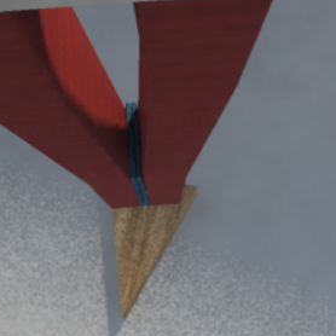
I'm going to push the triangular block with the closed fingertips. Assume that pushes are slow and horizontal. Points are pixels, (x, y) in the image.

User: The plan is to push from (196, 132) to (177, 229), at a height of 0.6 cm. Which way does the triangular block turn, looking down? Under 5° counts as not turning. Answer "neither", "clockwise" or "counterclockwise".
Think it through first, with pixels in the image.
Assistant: In the image, it goes mostly down.
The center of mass is at (144, 226).
The push's line passes right of the center of mass.
Pushing down, right of the center of mass, turns it clockwise.
Answer: clockwise
